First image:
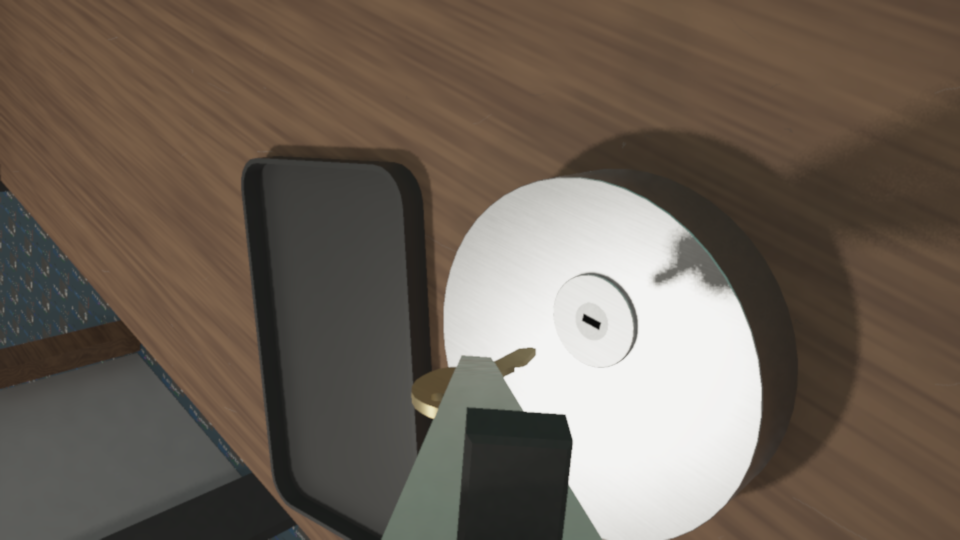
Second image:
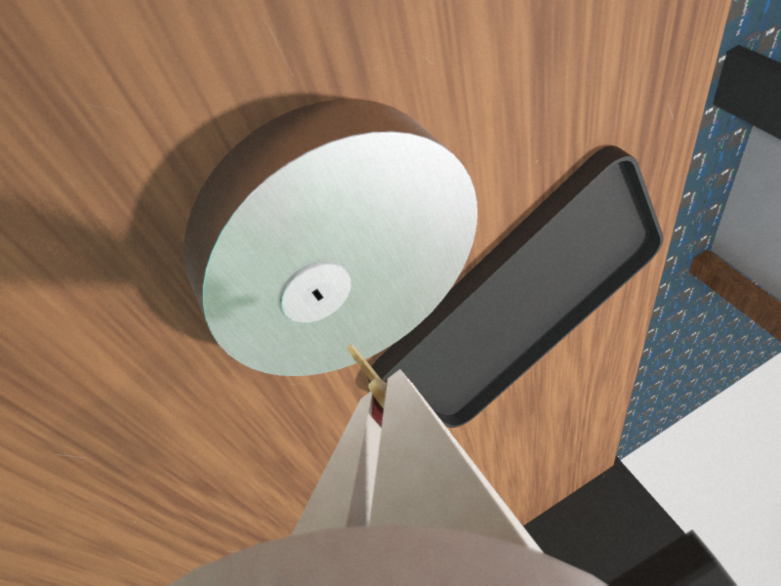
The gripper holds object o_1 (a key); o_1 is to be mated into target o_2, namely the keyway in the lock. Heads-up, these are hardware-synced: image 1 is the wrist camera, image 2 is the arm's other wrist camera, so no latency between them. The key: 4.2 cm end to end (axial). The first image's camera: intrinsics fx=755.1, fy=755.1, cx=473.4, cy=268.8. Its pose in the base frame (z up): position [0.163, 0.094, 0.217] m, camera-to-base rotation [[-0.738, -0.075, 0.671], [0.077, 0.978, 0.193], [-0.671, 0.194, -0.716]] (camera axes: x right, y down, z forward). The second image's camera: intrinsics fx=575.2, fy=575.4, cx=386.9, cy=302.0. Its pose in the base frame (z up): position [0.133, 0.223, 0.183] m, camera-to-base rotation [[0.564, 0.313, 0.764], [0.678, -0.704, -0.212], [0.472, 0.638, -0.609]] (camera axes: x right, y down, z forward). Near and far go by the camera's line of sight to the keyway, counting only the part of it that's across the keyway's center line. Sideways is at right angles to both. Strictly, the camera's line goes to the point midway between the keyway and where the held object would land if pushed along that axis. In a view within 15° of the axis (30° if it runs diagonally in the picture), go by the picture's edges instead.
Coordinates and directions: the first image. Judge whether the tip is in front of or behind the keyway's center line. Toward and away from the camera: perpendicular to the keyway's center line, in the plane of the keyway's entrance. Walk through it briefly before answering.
The first image: tip at [534, 350], keyway at [591, 321]
The second image: tip at [349, 346], keyway at [317, 294]
Let g be the gap along the axis, d the offset away from the first image's camera, and s the offset downward in the first image
s ≈ 1.1 mm
In the first image it looks 17.9 mm out along the axis: 0.61 g + 0.8 d = 17.9
In the second image it looks -0.2 mm across the axis (right is positive): 0.75 d + 0.66 s = -0.2
Solving: g = 31.0 mm, d = -1.2 mm
Answer: in front

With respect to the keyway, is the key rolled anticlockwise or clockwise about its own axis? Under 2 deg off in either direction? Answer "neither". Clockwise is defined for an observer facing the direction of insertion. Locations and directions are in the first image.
anticlockwise

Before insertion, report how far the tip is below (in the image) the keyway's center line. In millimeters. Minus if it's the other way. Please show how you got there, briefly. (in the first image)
Tip at [534, 350], keyway at [591, 321]
Gap along the axis ≈ 31.1 mm
Pushed straight in, it lands at [595, 323]
Its miss has a component of 3.5 px toward the bottom of the picture
Scale that way ≈ 3.26 px/mm
Offset = 3.5 / 3.26 = 1.1 mm
Answer: 1.1

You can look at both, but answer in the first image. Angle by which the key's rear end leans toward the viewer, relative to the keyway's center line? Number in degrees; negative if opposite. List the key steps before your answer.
Tip at [534, 350]
30 mm back along its center line: [459, 391]
If it were straight, that would be at [460, 383]
The difference has a component of 4.7 px away from the viewer
At about 2.65 px/mm, that's 4.7 / 2.65 = 1.8 mm
Its rear end leans asin(1.8 / 30) = 3° that way, so its tip points toward the viewer
Answer: -3
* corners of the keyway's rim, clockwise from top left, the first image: [583, 312], [601, 322], [599, 330], [581, 320]
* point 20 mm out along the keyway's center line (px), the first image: [553, 338]
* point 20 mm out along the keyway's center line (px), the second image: [338, 328]
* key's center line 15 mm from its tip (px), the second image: [371, 374]
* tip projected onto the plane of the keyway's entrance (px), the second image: [315, 292]

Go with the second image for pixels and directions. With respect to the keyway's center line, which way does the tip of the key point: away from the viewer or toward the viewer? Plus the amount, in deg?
0 deg
